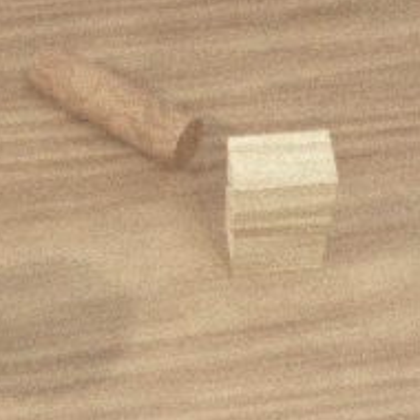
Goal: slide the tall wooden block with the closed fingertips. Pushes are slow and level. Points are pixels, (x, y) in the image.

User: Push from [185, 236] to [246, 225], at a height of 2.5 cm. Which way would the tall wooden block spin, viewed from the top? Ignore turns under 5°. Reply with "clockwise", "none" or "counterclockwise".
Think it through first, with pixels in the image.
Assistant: In the image, it goes mostly right.
The center of mass is at [277, 206]. Projected to the push's height, it's at [275, 220].
The push's line passes through the center of mass.
Pushing right, through the center of mass, slides it with almost no turn.
Answer: none
